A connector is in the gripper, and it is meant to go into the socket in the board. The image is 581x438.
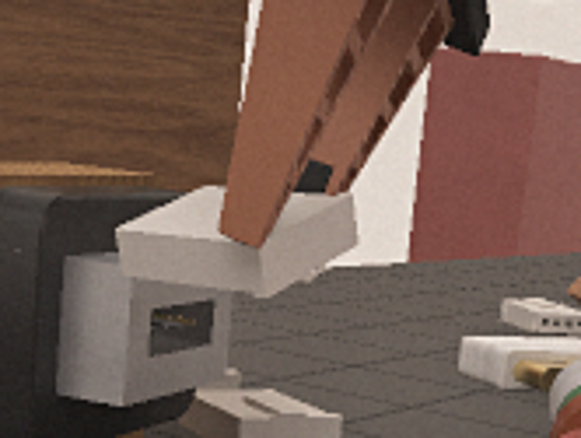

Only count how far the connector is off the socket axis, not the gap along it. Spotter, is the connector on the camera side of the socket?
Yes
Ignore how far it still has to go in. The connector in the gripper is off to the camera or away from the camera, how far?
To the camera, 15.2 mm.
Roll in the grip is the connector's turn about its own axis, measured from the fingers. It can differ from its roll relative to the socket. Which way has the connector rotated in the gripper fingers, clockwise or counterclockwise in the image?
Counterclockwise
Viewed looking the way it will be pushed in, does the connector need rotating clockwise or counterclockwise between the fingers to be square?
clockwise
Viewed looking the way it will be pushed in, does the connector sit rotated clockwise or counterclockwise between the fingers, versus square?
counterclockwise
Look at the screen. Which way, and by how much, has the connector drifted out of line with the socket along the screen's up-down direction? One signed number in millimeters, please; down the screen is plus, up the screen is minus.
-13.6 mm
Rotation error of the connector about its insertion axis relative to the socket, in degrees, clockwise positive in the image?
-18
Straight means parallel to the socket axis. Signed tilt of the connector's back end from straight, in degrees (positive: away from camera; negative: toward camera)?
-13°
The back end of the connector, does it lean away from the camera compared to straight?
No
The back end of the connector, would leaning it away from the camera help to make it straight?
Yes
